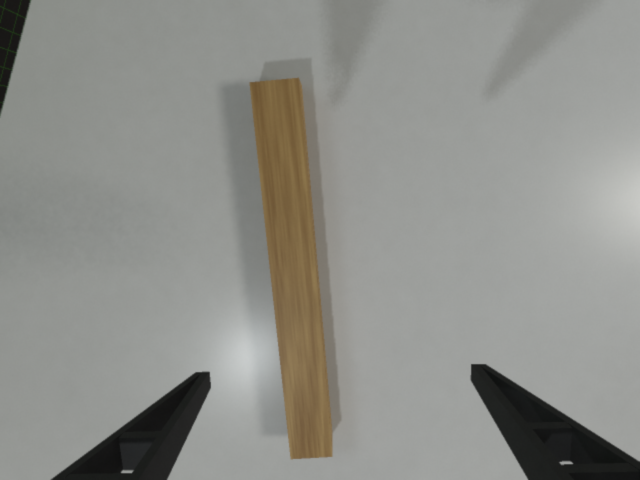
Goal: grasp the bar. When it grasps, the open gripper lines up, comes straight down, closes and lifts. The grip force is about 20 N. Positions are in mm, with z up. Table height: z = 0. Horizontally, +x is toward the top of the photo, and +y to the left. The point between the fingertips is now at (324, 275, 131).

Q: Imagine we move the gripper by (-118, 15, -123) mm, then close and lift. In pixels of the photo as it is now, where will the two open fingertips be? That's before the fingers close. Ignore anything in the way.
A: (253, 459) and (362, 457)

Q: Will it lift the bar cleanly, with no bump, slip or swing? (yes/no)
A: no

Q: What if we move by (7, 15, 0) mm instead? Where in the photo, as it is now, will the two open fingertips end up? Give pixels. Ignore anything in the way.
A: (147, 350) and (408, 343)

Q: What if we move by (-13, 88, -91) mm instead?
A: (79, 303) and (212, 298)

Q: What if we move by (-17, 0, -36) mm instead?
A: (242, 372) and (432, 367)
